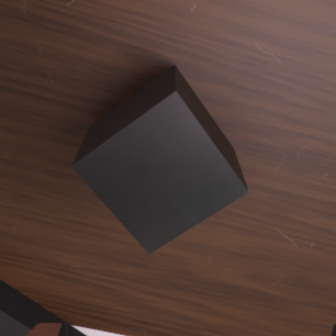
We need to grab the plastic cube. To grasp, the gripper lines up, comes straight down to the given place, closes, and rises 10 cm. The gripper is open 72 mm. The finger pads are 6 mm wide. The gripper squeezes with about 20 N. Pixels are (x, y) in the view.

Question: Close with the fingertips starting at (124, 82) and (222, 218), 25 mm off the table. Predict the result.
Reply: It's held firmly, and lifts cleanly.
